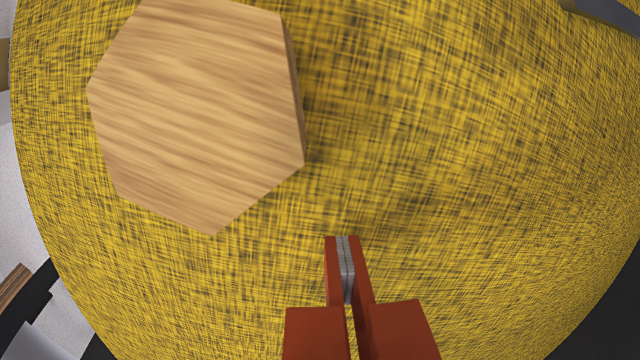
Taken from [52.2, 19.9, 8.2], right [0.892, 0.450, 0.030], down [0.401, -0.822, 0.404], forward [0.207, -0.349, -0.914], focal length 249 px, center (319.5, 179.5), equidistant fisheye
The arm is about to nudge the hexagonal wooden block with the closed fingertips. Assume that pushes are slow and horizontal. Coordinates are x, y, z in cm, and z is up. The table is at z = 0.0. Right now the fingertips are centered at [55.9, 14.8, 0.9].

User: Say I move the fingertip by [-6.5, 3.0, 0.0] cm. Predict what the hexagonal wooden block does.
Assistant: It slides along with almost no turn.

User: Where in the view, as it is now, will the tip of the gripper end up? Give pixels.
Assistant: [199, 103]

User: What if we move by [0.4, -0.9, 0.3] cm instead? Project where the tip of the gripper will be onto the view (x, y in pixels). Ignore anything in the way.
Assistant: [340, 276]
